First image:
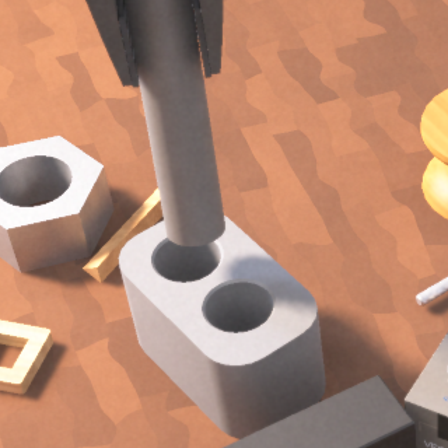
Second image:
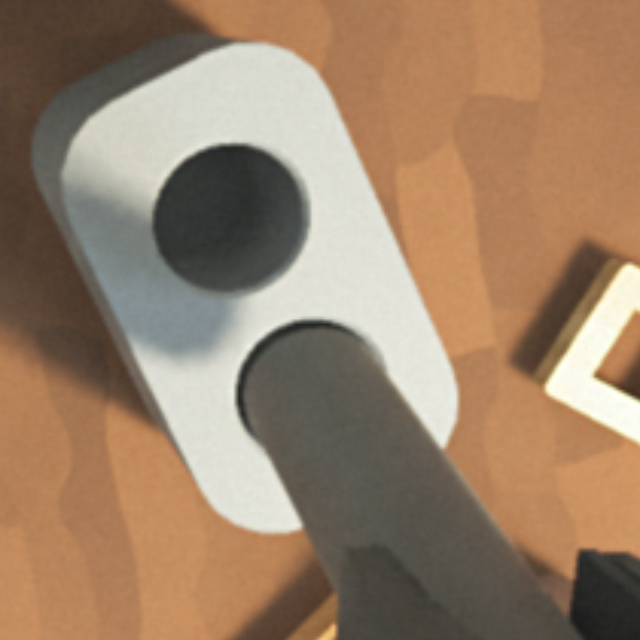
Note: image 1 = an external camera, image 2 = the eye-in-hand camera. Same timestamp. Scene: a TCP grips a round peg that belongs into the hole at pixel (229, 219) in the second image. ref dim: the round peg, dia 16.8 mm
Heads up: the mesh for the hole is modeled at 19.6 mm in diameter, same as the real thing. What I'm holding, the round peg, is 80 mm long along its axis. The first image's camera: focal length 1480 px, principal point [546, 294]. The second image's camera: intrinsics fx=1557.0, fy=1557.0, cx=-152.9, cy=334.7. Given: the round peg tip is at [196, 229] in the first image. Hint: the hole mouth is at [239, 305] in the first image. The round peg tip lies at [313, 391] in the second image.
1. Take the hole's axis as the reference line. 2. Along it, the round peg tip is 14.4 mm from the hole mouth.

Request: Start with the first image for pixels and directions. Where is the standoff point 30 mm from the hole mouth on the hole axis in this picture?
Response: [226, 232]
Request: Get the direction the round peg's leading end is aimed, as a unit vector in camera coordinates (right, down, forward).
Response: [-0.01, 0.78, 0.62]
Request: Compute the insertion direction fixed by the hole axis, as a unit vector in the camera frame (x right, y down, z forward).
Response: [-0.04, 0.67, 0.74]
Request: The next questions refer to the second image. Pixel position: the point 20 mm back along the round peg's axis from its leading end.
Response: [359, 467]
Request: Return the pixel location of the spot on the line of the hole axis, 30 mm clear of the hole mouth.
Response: [294, 261]
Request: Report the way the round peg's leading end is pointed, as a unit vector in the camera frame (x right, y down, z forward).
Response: [0.02, -0.38, 0.92]
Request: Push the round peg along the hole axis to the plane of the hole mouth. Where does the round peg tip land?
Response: [281, 362]
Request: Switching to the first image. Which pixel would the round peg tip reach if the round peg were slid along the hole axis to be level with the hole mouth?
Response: [202, 263]
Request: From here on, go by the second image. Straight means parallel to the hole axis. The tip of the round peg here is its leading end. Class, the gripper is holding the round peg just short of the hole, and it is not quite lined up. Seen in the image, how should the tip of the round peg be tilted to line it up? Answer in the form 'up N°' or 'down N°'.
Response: down 9°
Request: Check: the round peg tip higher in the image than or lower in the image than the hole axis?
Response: lower
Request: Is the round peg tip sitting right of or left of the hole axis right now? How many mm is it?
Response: 8 mm right
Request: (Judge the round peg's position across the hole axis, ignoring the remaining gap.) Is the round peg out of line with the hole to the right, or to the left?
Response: right
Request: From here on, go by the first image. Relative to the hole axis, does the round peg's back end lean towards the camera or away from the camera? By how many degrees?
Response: 9° away
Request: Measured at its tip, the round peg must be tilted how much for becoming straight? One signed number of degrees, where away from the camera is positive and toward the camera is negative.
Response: +9°
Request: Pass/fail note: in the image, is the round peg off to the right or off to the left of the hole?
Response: Off to the left
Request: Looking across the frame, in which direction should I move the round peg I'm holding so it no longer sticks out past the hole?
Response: To the right.
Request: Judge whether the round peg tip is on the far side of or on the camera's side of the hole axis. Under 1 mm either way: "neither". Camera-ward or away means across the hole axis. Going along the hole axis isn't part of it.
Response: far side
